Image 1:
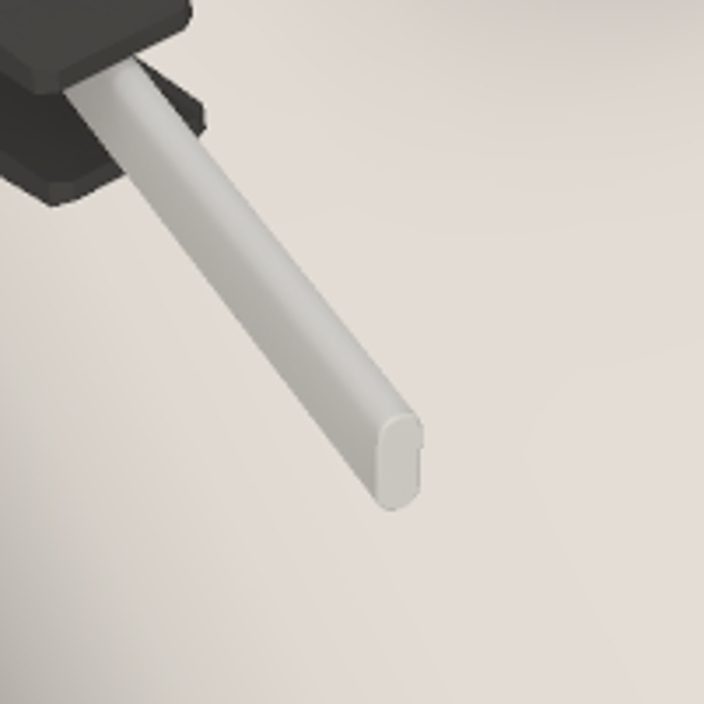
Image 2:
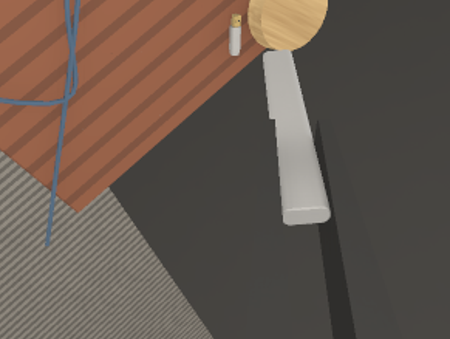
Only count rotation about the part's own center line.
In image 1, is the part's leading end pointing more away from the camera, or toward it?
toward
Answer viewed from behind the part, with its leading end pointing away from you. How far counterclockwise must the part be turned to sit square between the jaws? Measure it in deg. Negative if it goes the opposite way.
-6.0
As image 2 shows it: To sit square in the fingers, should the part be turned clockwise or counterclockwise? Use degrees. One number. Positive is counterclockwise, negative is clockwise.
-6.0
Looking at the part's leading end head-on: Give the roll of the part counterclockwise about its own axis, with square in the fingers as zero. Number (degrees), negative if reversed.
-6.0
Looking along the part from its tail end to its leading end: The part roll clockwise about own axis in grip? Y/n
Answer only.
no
